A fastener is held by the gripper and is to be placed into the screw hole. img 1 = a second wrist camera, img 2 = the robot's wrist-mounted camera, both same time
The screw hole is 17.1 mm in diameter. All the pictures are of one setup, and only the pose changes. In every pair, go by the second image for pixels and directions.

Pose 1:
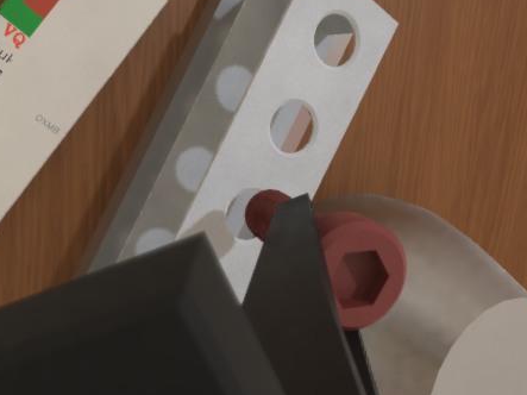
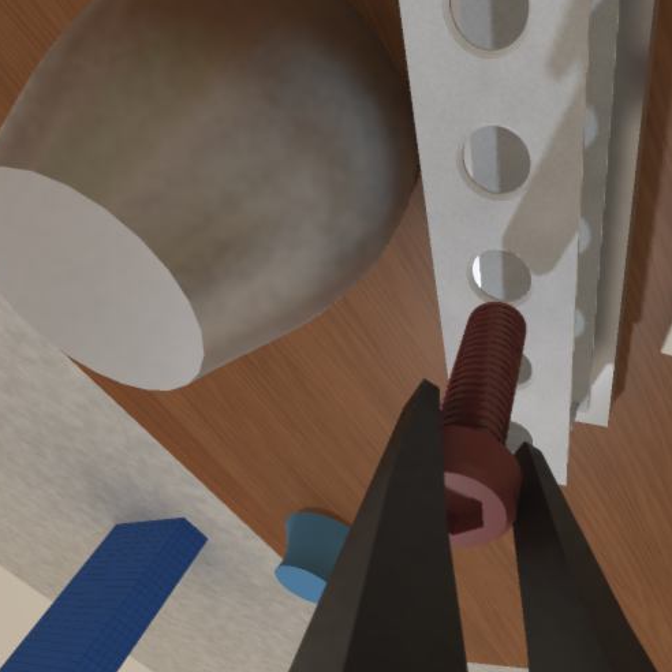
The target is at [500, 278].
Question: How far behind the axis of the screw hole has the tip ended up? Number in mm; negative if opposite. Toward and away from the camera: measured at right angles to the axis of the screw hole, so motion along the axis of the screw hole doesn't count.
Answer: 1

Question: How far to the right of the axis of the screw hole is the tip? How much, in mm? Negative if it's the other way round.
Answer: 5

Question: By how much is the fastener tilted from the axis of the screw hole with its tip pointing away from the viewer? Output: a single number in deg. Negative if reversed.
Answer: 8

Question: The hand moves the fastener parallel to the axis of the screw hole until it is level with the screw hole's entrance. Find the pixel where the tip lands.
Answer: [514, 289]

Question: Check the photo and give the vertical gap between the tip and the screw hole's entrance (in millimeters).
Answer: 16 mm

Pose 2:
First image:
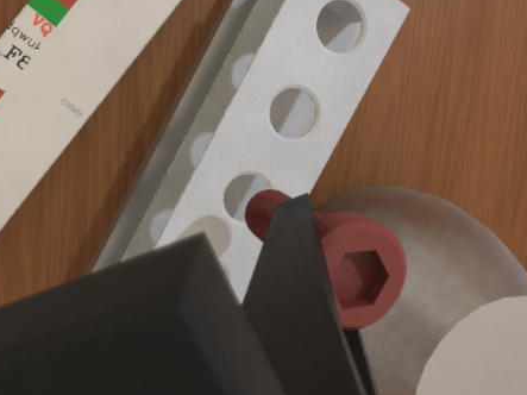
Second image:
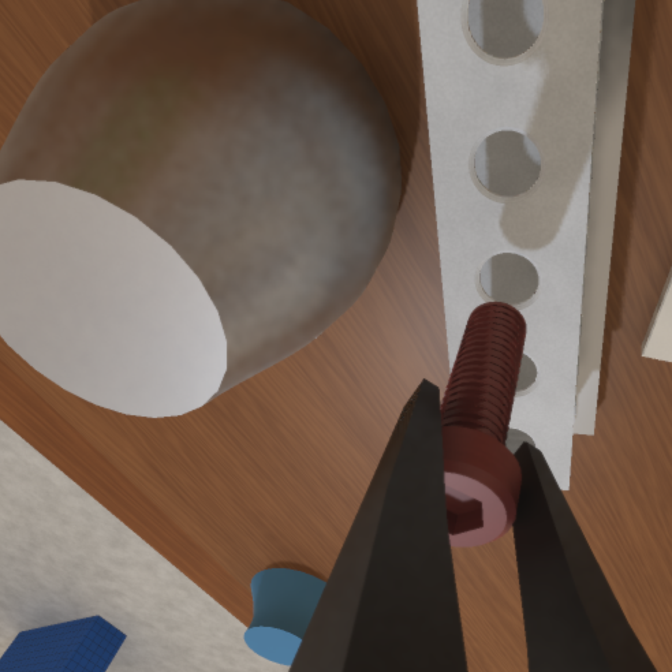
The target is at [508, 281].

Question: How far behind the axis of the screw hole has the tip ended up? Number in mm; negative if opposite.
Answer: 0

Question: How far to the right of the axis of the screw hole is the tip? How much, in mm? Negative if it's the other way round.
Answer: 0

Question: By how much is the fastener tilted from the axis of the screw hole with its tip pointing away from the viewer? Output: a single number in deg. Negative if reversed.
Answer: 0

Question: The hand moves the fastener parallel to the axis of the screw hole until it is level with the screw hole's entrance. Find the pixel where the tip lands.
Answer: [508, 281]

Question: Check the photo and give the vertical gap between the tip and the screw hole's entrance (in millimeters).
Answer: 22 mm

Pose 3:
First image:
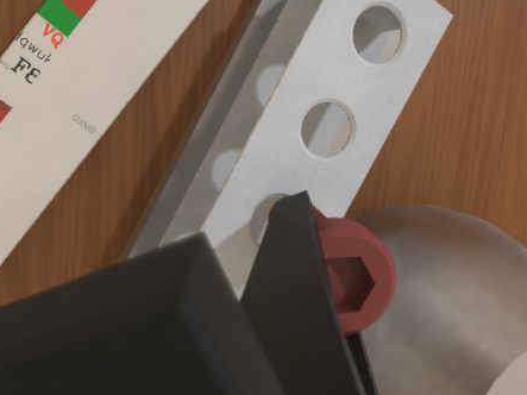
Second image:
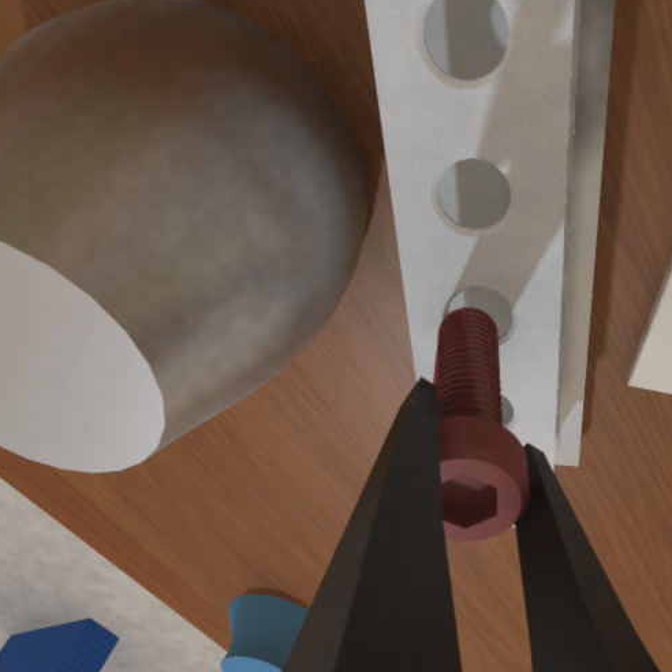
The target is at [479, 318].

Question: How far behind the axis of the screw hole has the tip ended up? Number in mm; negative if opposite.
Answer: 4

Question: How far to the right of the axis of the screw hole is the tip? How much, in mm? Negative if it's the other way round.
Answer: -2

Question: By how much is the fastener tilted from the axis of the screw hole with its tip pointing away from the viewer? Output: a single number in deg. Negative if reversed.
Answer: 7

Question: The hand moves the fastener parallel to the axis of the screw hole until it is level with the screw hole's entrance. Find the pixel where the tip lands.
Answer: [468, 329]

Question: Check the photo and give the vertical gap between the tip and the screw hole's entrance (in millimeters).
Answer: 1 mm

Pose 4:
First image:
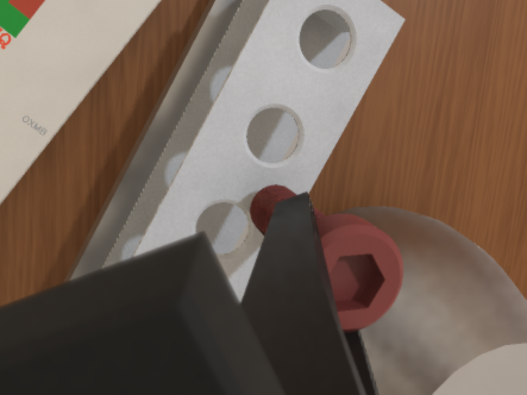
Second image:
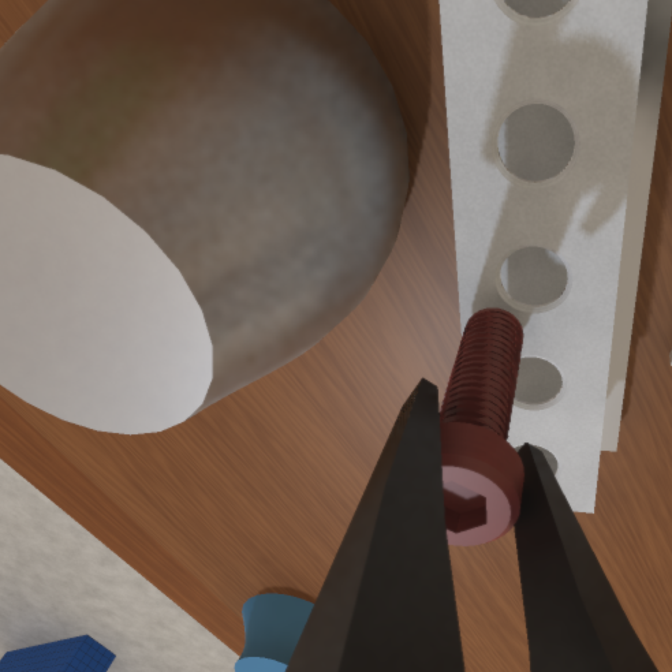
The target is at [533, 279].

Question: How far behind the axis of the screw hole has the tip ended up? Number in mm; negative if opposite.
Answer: 15

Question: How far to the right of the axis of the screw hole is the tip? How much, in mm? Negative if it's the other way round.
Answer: -7

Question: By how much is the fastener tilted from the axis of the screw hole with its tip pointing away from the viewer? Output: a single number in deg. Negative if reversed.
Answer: 2

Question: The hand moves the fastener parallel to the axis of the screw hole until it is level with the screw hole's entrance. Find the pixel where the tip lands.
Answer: [496, 323]

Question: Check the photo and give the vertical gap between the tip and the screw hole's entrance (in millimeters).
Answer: 4 mm

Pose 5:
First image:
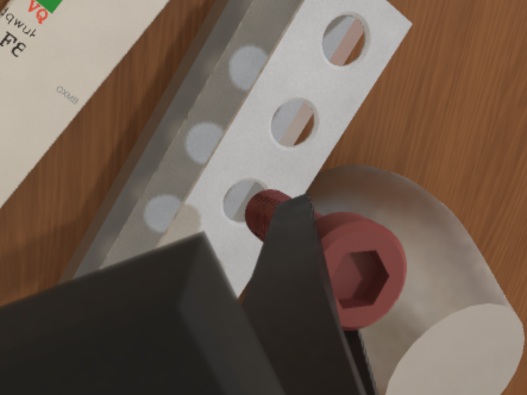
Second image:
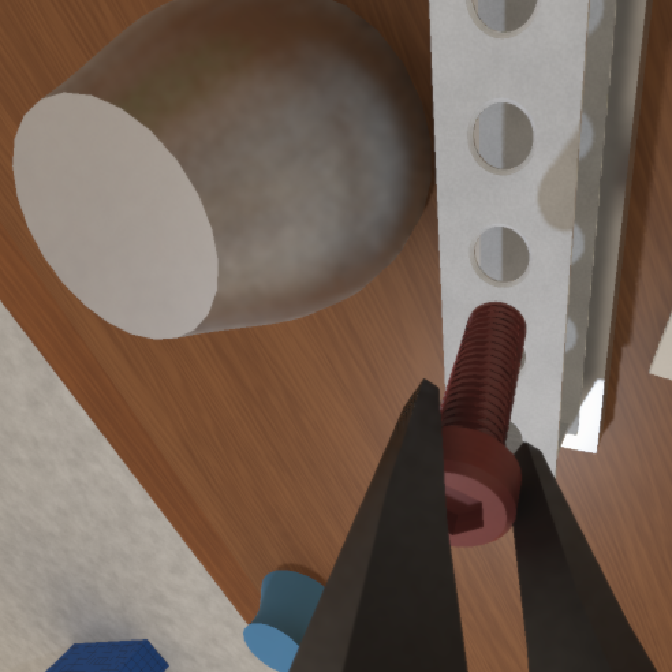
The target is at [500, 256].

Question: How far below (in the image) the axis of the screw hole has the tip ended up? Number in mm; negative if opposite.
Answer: 6

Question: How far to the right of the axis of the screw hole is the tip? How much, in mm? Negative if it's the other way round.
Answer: 10

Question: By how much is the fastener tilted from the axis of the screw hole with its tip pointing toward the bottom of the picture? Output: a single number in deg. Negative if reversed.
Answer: -8

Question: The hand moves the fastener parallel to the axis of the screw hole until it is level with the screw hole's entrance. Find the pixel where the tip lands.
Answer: [530, 281]

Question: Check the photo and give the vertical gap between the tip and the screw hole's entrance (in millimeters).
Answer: 31 mm
